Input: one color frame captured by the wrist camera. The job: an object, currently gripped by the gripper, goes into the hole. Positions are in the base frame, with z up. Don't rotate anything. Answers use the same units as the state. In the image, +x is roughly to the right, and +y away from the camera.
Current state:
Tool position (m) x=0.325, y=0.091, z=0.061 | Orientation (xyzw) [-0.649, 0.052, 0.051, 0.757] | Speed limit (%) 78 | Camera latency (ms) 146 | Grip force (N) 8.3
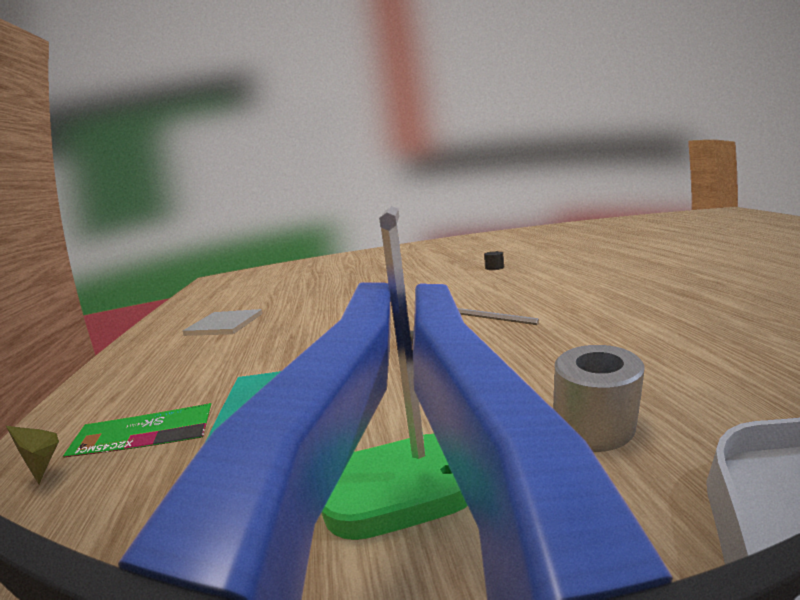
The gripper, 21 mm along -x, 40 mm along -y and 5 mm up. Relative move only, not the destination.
x=-0.021, y=-0.040, z=0.005
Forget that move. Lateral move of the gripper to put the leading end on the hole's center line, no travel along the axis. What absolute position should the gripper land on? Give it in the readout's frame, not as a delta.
x=0.333, y=0.092, z=0.061
